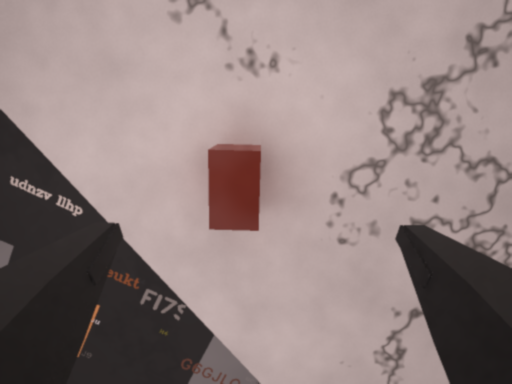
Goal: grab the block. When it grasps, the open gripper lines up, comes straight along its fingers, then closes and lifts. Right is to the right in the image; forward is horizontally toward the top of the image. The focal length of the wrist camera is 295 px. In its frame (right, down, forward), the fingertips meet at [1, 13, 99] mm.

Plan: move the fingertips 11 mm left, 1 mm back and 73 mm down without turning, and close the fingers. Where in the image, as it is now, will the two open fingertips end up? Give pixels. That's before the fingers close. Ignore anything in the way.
[160, 185] and [320, 186]

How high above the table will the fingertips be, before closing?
22 mm

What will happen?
It's held firmly, and lifts cleanly.

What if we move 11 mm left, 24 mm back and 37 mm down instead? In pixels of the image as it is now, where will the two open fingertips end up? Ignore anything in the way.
[139, 248] and [333, 250]

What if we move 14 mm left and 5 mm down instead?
[89, 224] and [351, 226]

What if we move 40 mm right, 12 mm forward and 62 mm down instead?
[246, 167] and [422, 168]

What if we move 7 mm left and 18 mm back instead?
[106, 278] and [370, 281]
